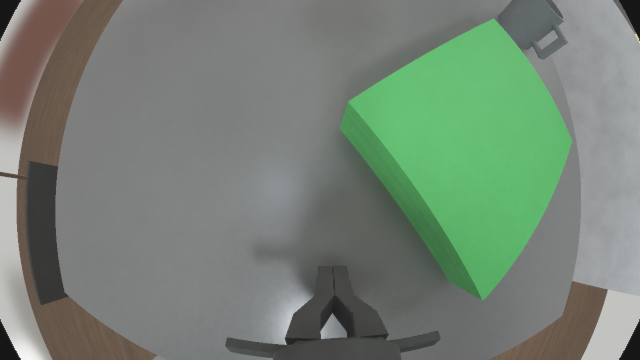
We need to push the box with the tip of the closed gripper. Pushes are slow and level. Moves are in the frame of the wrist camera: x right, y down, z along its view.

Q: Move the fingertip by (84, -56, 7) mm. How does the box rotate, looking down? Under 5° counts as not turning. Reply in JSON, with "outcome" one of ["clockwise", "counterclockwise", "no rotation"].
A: {"outcome": "no rotation"}

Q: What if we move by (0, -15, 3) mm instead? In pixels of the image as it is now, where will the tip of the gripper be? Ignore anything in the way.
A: (331, 254)

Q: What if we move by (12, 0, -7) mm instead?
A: (351, 281)

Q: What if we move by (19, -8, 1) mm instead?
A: (359, 265)
